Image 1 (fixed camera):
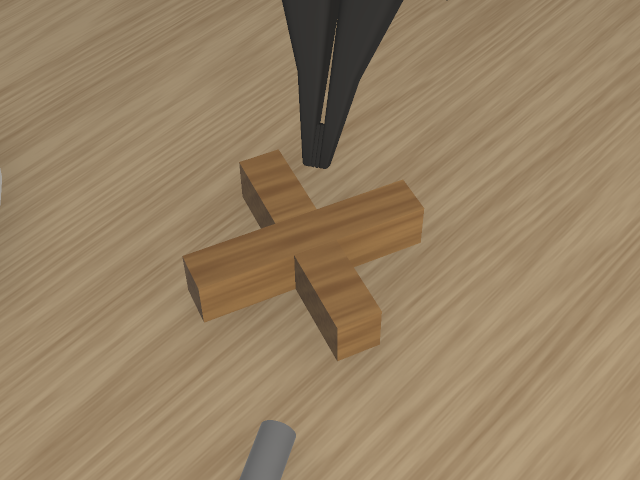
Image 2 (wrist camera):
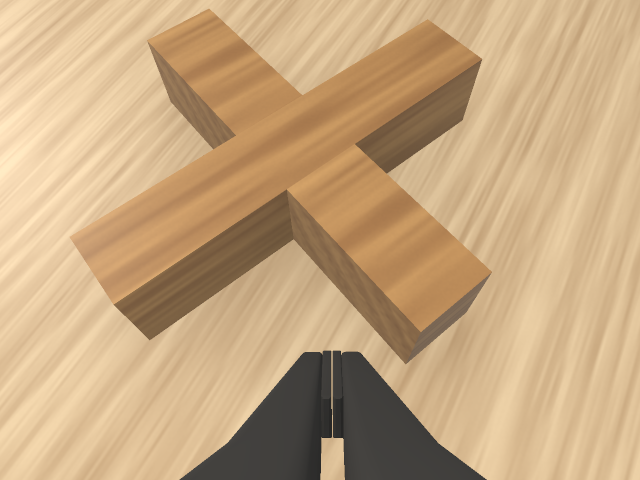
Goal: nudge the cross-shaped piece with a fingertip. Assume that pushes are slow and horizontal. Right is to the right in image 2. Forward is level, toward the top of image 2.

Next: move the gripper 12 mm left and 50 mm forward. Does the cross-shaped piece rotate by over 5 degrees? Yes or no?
No
